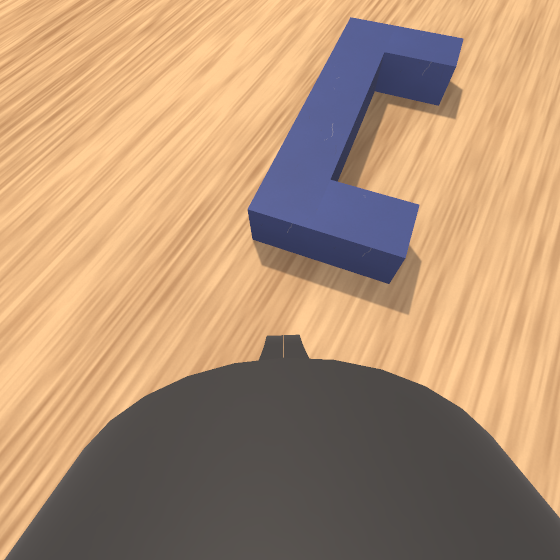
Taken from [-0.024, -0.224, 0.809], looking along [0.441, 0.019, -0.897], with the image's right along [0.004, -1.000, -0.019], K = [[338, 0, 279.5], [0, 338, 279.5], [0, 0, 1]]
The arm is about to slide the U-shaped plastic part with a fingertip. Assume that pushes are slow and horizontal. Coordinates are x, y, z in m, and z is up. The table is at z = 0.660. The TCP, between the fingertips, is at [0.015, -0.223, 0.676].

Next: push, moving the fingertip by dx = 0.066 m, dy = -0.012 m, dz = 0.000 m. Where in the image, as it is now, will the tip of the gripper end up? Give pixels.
[306, 208]

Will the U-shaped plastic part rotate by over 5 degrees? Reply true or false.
false

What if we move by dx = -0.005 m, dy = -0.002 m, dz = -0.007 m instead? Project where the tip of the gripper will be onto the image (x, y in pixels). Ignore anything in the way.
[287, 356]

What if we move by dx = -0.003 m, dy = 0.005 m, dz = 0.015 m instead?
[269, 336]

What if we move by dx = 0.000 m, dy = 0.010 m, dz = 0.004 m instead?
[258, 336]
